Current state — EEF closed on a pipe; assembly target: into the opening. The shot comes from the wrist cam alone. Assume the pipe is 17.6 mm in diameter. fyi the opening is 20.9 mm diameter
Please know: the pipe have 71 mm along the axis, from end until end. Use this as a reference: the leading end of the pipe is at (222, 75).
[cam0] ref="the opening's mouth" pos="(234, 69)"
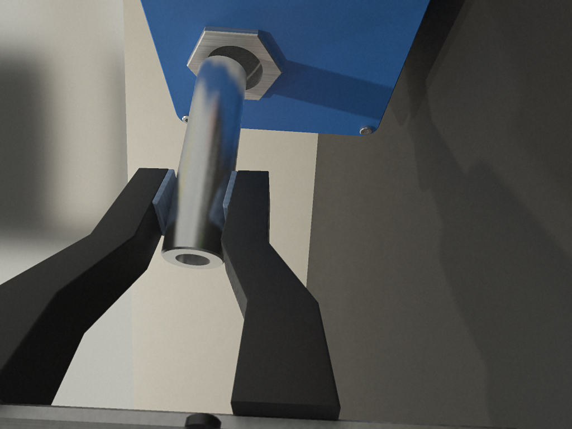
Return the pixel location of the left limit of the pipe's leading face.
(198, 70)
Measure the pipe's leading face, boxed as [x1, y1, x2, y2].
[198, 55, 246, 93]
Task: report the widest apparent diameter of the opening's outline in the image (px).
58
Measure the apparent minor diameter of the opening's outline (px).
43
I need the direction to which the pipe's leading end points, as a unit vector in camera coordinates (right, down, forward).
[0.04, -0.89, 0.45]
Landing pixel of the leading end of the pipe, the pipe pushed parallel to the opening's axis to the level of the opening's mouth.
(223, 68)
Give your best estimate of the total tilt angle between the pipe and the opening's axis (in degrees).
0
